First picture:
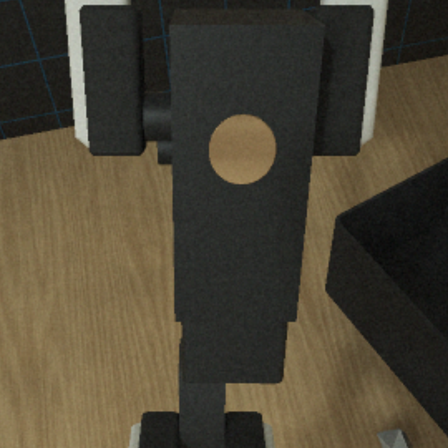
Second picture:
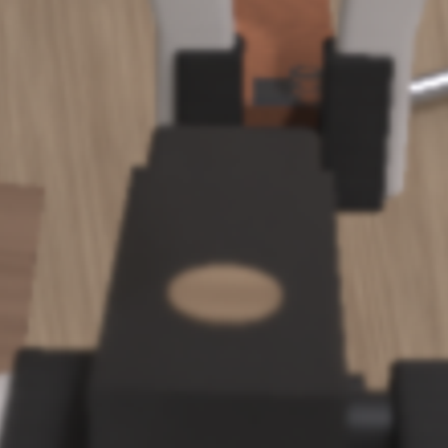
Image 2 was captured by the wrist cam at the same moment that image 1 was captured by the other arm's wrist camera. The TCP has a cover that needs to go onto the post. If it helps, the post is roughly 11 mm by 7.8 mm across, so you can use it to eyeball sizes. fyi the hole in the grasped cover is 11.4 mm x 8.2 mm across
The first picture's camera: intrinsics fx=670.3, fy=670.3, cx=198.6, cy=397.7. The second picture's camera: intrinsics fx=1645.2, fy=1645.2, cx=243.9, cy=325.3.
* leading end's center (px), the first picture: [230, 353]
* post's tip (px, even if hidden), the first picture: [202, 350]
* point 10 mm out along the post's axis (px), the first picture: [202, 297]
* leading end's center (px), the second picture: [233, 218]
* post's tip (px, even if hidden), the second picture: [279, 256]
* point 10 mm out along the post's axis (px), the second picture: [280, 302]
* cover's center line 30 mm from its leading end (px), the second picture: [223, 387]
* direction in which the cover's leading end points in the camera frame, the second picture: [0.02, -0.48, 0.87]
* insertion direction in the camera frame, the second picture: [0.01, -0.44, 0.90]
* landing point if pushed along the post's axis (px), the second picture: [233, 208]
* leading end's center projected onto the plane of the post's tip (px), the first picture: [229, 366]
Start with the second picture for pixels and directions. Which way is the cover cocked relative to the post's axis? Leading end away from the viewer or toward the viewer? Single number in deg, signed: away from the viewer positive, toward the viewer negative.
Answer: -3
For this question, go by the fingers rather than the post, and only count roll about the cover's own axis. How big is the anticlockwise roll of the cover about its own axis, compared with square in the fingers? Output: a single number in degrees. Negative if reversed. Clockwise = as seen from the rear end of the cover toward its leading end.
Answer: 0
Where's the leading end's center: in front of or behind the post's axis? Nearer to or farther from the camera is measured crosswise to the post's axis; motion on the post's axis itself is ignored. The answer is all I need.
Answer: in front
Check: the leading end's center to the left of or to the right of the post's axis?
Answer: left
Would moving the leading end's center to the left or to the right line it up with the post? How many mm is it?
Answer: right, 4.4 mm
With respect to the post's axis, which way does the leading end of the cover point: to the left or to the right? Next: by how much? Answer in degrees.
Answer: 0 degrees
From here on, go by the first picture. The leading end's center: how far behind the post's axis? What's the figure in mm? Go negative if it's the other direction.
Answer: -4.7
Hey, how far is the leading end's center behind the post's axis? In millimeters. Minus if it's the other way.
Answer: -4.7
